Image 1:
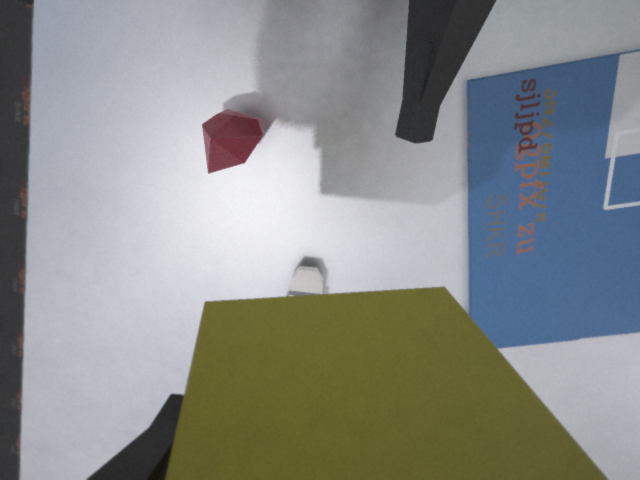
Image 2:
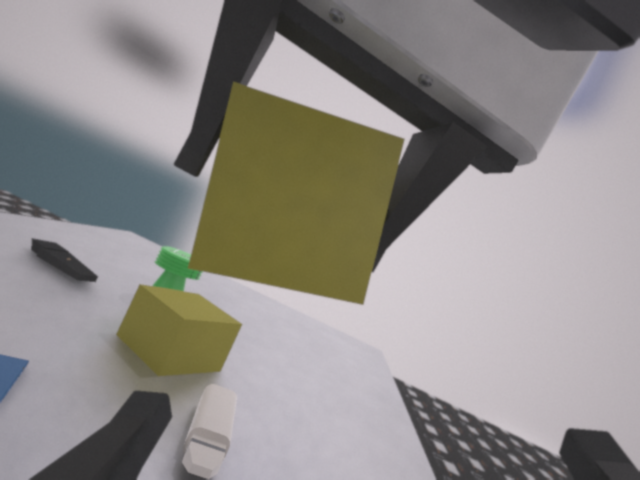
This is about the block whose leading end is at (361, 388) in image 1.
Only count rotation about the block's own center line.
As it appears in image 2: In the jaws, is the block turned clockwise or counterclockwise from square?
counterclockwise
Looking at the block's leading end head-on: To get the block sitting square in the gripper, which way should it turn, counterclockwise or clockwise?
clockwise
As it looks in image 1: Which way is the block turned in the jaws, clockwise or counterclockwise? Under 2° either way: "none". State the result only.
counterclockwise
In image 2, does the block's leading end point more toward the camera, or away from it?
toward
